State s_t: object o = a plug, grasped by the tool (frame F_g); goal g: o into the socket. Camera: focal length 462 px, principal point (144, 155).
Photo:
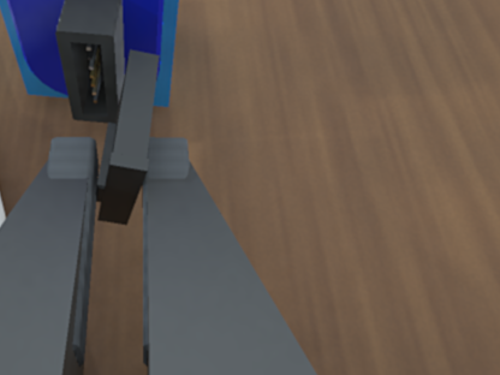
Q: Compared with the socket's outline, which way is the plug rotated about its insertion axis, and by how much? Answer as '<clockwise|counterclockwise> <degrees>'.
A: clockwise 9.0
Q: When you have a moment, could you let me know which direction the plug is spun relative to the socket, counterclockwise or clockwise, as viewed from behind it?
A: Clockwise
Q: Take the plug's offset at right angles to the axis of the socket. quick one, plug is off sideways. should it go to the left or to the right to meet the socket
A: to the left
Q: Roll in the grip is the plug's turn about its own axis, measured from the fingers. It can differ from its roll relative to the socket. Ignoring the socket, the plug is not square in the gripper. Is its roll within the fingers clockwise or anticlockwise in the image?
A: Clockwise
